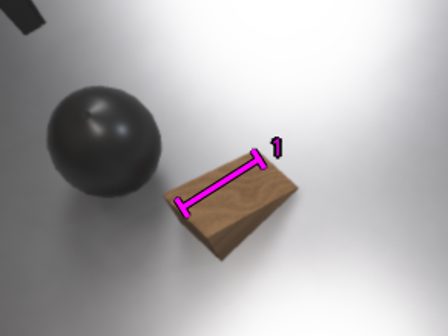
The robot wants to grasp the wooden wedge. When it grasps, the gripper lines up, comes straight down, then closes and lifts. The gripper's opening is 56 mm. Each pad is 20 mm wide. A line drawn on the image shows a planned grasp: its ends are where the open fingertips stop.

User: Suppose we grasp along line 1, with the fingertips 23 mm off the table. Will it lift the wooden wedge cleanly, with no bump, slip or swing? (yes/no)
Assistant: no
